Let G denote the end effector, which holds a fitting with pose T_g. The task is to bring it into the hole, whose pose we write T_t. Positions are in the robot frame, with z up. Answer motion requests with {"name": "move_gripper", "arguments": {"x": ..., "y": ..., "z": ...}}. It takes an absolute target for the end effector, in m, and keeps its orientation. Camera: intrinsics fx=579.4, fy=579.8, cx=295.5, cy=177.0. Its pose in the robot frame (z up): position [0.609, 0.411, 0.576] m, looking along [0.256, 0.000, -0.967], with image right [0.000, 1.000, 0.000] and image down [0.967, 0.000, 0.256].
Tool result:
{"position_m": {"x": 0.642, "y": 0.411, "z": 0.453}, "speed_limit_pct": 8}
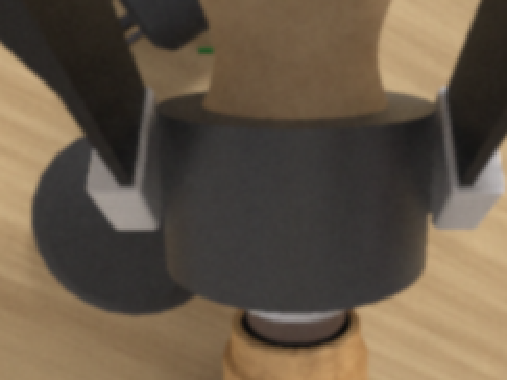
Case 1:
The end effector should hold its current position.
{"name": "move_gripper", "arguments": {"x": 0.642, "y": 0.411, "z": 0.453}}

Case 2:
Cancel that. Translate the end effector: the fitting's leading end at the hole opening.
{"name": "move_gripper", "arguments": {"x": 0.642, "y": 0.411, "z": 0.453}}
